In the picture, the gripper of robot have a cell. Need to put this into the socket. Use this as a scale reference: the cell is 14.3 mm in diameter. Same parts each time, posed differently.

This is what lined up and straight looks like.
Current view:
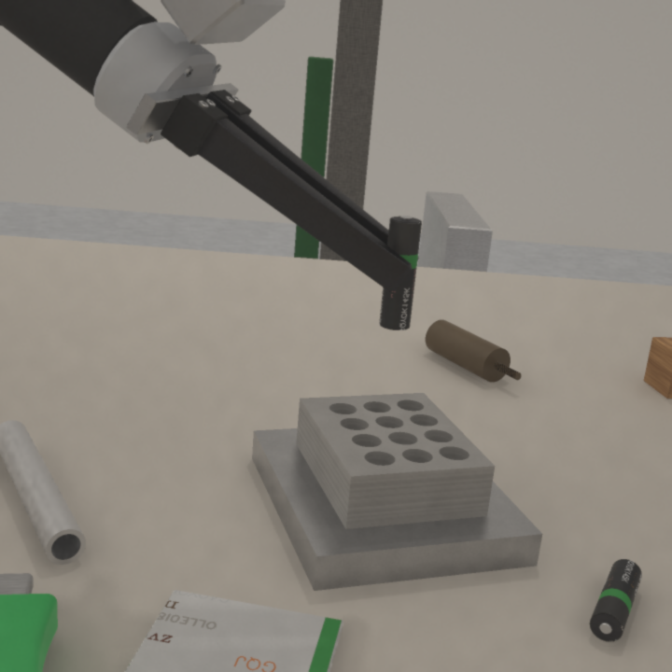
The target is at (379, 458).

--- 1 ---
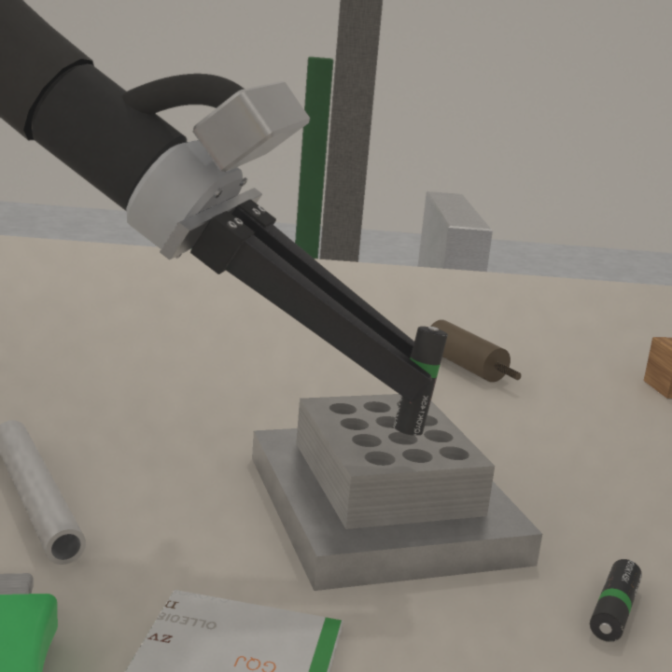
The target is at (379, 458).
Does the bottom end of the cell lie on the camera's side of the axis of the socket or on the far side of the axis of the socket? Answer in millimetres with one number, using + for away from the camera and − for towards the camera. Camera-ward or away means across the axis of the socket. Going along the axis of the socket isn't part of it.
-2.3
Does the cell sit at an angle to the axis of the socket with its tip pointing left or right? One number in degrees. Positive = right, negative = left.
-7
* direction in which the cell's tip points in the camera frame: [-0.21, 0.95, 0.23]

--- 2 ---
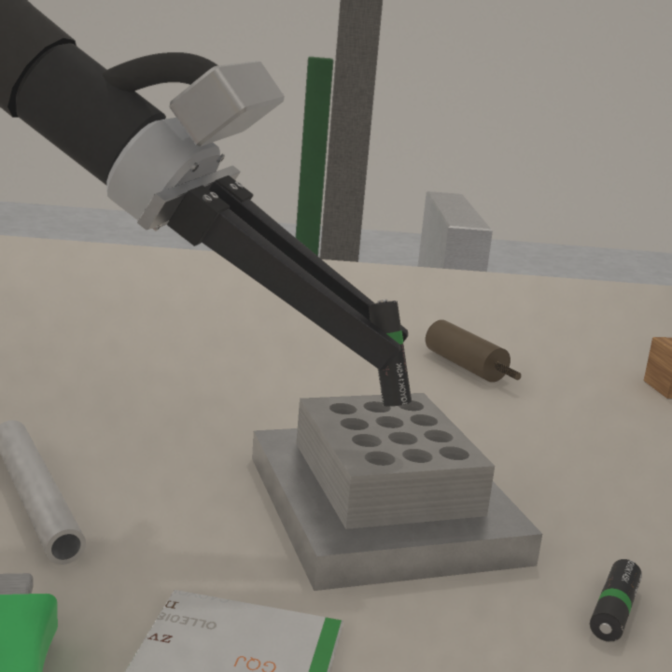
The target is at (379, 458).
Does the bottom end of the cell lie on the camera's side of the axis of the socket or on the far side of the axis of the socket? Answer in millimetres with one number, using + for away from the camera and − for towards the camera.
11.4
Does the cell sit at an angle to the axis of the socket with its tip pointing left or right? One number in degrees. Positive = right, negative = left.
15
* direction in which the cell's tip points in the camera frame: [0.15, 0.99, 0.07]

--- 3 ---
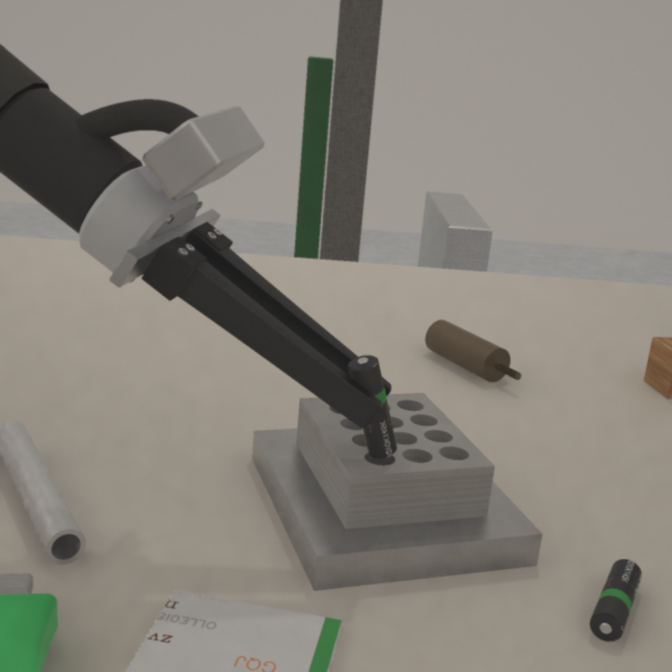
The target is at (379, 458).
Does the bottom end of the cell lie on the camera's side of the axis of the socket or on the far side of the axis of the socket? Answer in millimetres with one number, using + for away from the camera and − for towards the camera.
1.7
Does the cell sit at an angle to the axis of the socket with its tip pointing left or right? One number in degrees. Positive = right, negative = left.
16
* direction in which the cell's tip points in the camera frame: [0.20, 0.87, 0.45]

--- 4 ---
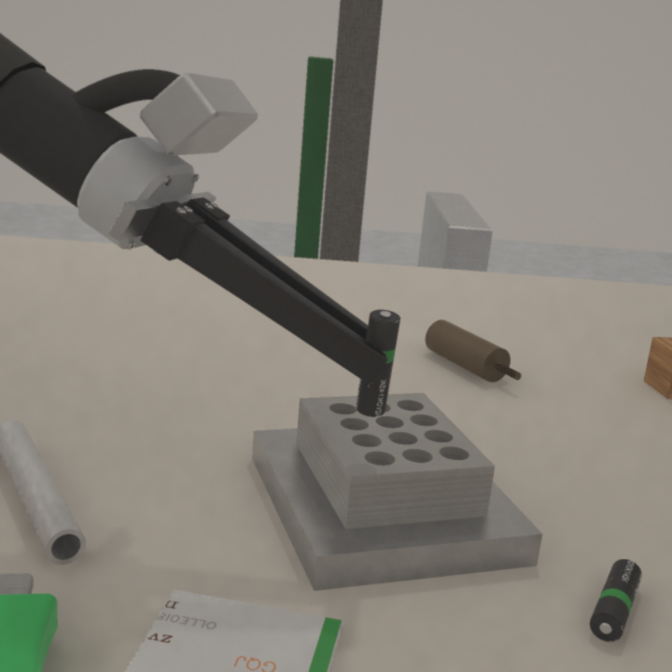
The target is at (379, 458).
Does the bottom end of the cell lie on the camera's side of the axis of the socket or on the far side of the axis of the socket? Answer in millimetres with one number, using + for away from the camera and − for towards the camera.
0.8
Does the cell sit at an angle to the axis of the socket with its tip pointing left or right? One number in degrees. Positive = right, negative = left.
-3
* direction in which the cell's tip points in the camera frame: [-0.12, 0.89, 0.44]

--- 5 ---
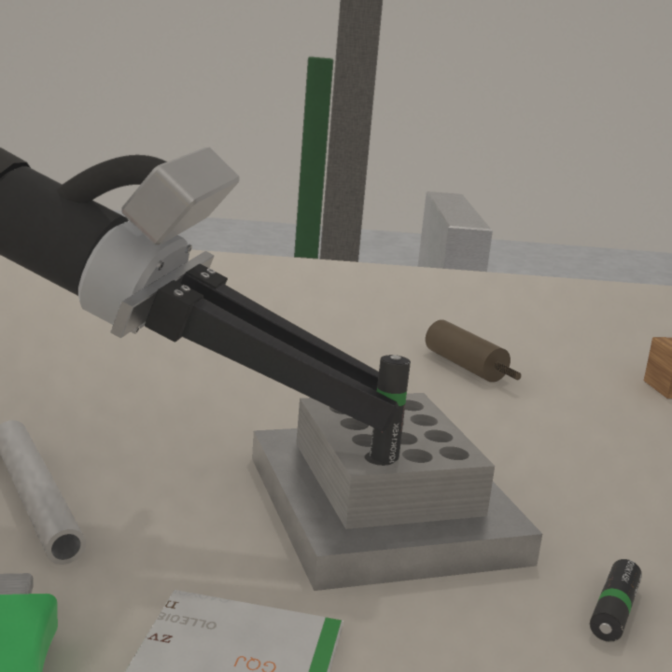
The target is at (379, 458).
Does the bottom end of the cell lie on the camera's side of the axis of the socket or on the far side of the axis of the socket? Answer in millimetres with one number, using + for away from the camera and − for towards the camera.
-0.5
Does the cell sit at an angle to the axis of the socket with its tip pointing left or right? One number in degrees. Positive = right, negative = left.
0
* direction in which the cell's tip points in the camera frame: [-0.09, 0.95, 0.30]

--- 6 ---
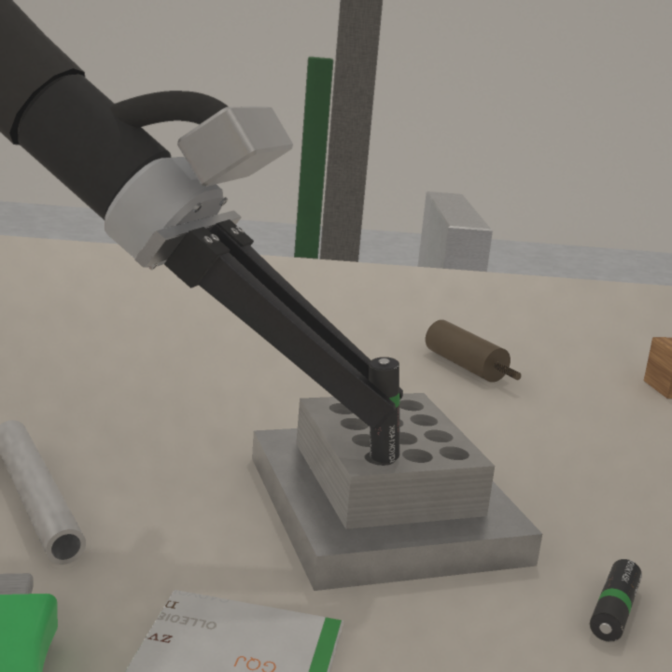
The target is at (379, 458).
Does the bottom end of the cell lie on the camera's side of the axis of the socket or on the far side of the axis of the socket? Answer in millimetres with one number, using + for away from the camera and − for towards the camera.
-0.7
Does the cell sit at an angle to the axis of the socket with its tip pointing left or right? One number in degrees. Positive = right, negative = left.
6
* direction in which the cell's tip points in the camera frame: [0.03, 0.91, 0.42]

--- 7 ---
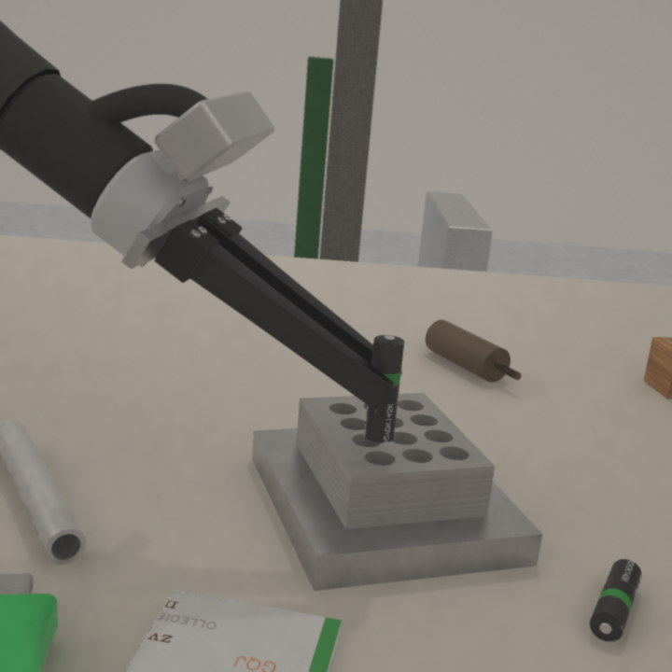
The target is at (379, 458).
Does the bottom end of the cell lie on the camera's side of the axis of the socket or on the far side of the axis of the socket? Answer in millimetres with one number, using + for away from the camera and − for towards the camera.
0.3
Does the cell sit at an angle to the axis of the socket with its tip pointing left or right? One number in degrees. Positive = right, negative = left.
0
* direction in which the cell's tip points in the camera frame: [-0.08, 0.94, 0.33]
